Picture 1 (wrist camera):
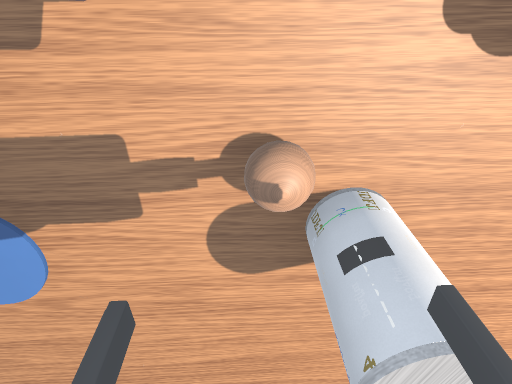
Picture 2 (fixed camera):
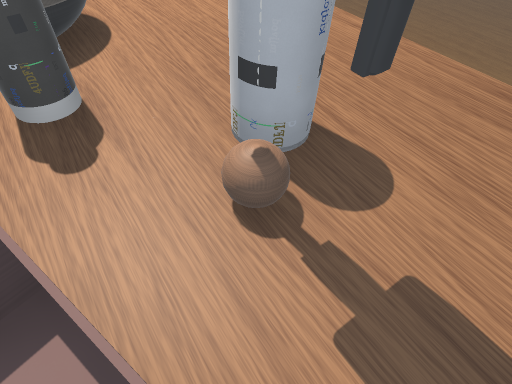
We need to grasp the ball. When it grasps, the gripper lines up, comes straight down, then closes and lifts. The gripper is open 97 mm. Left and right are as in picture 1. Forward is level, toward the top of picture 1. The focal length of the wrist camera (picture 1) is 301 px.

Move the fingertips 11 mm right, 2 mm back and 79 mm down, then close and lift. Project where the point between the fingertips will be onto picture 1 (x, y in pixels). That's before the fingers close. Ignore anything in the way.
(285, 187)

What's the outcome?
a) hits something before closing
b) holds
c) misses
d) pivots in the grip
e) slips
e

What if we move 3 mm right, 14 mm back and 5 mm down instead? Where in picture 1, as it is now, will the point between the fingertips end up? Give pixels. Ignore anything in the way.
(287, 319)

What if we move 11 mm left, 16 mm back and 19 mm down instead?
(247, 292)
